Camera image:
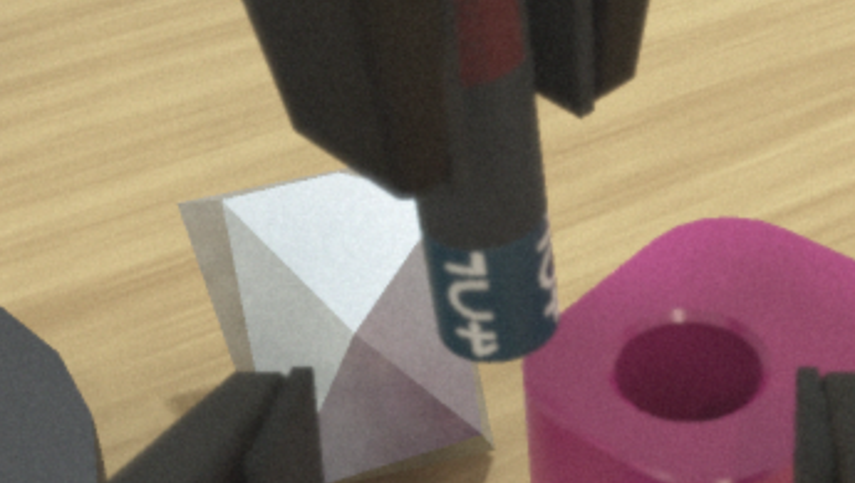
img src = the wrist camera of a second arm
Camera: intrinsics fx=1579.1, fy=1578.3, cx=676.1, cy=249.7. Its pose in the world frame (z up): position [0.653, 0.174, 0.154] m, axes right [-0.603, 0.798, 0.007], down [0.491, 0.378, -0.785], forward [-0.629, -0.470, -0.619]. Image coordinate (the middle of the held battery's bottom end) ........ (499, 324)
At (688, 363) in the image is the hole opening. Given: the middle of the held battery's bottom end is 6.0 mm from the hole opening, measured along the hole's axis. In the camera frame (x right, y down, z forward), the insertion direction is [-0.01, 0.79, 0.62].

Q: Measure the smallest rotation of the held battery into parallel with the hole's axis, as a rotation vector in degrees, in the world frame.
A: [-1, -3, 0]
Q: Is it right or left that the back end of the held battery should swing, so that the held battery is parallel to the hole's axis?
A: Right
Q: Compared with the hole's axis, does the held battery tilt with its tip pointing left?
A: No
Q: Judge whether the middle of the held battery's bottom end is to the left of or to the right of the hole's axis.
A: Left
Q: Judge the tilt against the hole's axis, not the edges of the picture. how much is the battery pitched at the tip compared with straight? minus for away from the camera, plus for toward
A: -2°
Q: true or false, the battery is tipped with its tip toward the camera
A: false
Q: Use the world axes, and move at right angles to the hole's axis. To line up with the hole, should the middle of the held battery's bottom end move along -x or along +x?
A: -x
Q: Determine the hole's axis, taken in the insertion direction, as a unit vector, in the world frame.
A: [0.00, 0.00, -1.00]
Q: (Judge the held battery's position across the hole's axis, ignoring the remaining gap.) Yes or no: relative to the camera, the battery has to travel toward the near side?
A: No
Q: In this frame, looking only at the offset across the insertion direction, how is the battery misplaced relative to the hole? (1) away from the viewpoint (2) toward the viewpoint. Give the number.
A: 2
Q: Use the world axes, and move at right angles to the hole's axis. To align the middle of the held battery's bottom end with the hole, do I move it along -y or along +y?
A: +y
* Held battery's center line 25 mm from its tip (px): (464, 80)
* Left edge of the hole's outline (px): (613, 366)
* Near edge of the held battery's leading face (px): (497, 364)
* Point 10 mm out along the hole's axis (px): (689, 276)
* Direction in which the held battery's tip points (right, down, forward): [0.03, 0.77, 0.64]
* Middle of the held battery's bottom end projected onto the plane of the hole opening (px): (503, 375)
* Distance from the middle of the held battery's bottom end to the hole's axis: 16.4 mm
